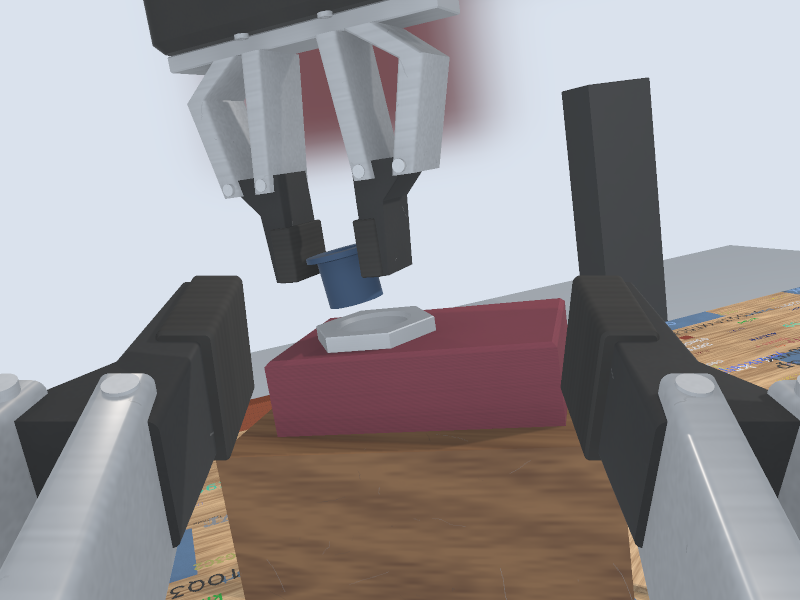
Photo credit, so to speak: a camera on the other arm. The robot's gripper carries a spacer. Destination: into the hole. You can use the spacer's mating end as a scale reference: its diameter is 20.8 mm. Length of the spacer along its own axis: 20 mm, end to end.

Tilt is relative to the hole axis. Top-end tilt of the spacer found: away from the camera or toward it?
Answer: The top end is tilted 3° away from the camera.
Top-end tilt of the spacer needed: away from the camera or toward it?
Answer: The top end needs tilting 3° toward the camera.
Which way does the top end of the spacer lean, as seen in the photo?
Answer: Left
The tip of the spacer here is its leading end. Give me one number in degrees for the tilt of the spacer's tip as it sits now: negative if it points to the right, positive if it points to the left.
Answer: -7°
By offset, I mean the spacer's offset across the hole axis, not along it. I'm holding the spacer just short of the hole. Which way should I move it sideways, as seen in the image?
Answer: Right.
